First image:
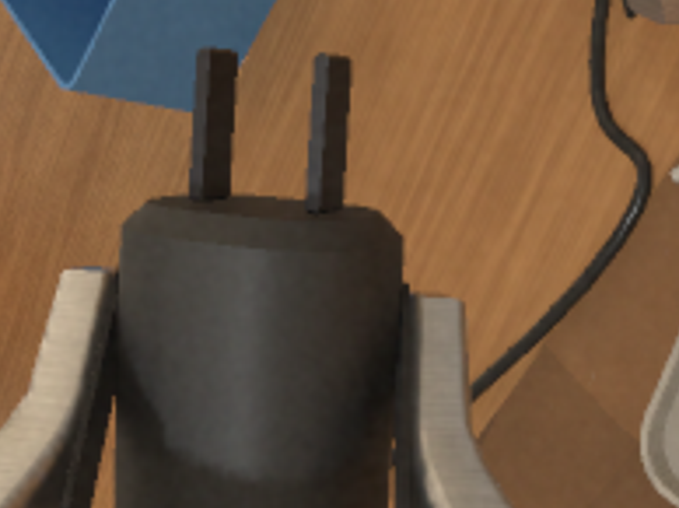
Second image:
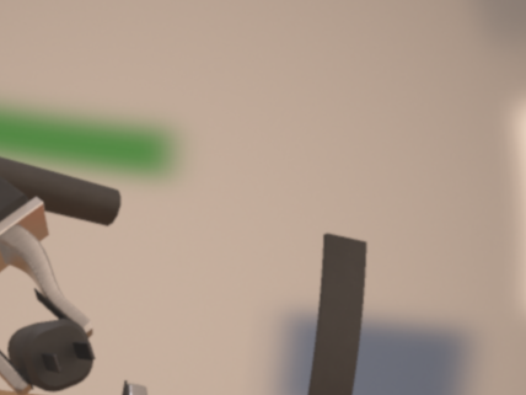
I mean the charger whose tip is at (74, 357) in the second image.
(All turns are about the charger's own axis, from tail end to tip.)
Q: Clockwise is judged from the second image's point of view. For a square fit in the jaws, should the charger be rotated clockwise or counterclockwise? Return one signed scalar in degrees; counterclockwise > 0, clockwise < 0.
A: +22

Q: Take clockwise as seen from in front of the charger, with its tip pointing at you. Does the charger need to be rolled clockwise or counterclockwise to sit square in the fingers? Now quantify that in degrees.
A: 22° counterclockwise
